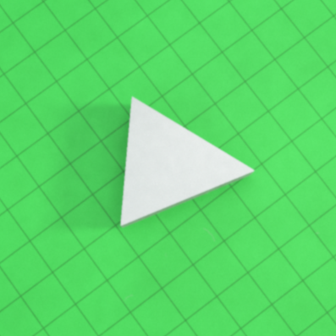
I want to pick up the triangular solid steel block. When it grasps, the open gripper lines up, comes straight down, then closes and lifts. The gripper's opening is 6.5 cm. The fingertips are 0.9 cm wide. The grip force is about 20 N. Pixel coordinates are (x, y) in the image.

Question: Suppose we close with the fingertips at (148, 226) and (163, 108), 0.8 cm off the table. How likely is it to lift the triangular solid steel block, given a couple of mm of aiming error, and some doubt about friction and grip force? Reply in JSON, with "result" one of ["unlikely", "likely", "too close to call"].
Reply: {"result": "too close to call"}
